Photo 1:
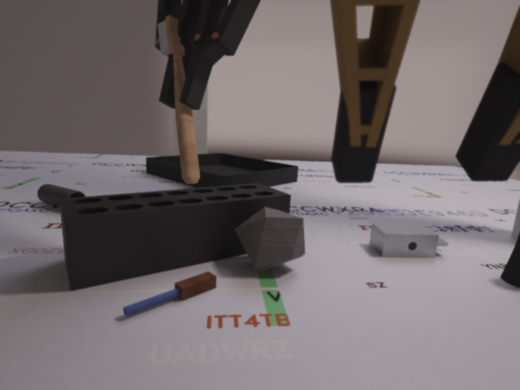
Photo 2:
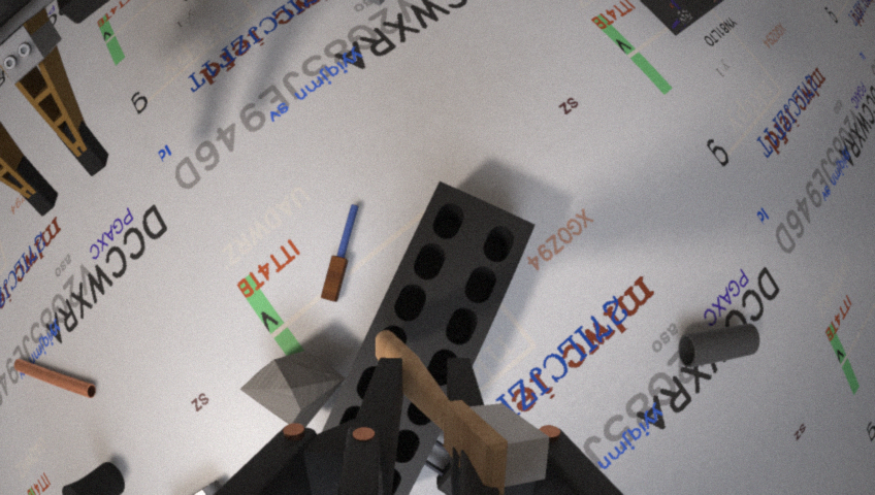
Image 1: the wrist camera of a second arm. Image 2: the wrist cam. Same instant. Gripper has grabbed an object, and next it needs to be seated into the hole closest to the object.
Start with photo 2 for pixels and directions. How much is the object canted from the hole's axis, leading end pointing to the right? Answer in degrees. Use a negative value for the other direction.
-16
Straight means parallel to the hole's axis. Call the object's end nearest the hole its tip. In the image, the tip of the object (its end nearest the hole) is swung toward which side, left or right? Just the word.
left
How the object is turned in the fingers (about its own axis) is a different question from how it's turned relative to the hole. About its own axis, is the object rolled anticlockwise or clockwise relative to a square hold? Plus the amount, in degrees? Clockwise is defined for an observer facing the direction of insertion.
1° clockwise
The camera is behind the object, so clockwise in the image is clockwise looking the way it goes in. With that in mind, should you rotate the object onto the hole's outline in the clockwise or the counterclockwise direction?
Rotate it in the clockwise direction.
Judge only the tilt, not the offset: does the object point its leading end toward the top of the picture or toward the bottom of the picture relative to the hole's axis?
up
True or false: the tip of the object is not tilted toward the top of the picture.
False
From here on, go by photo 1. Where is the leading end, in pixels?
(191, 183)
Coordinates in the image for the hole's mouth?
(190, 200)
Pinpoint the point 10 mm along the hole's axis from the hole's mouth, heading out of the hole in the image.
(190, 186)
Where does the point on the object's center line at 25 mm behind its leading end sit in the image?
(187, 147)
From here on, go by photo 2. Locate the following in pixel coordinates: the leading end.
(383, 344)
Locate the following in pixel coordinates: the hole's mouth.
(390, 343)
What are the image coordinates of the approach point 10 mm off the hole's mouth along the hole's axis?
(388, 345)
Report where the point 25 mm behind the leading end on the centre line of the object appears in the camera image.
(395, 358)
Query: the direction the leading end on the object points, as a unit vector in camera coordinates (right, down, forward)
[-0.28, 0.01, 0.96]
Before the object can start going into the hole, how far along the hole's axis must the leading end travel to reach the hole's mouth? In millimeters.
12.7 mm
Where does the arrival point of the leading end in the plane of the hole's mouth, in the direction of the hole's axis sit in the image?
(387, 342)
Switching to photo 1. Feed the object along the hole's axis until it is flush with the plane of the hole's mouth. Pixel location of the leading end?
(191, 201)
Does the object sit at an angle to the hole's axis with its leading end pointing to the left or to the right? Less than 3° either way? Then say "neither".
right
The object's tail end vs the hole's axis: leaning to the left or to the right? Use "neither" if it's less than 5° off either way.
left
